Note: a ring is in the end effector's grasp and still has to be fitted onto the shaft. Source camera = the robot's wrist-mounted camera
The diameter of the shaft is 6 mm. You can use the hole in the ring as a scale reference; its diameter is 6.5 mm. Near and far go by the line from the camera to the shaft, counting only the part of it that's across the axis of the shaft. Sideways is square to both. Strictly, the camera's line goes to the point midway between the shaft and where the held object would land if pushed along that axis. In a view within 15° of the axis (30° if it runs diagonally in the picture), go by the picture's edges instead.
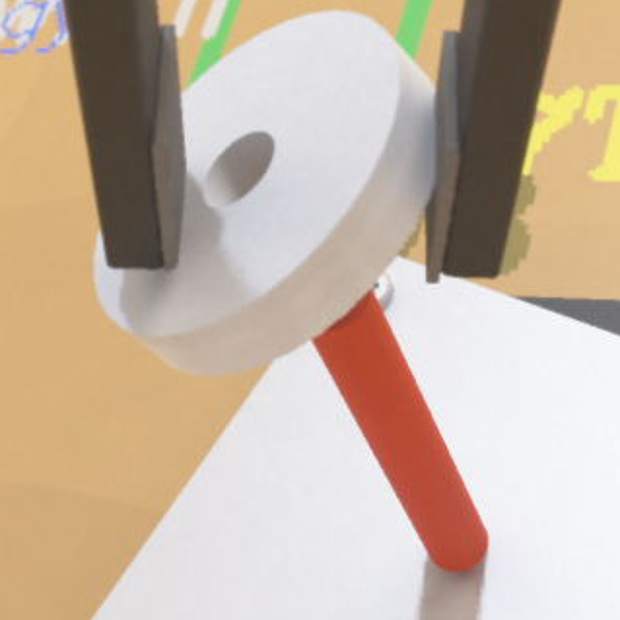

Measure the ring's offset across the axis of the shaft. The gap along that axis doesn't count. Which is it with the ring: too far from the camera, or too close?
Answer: Too far from the camera, 1 mm.

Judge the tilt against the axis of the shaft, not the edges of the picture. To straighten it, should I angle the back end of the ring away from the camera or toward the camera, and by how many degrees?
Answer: Toward the camera, 13 degrees

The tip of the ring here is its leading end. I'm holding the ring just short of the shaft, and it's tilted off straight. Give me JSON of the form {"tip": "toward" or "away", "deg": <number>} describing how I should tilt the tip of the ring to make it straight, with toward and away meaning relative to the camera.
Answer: {"tip": "away", "deg": 13}

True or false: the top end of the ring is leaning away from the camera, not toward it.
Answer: True

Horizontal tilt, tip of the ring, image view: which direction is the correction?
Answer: Left

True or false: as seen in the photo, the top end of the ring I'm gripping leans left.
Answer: True
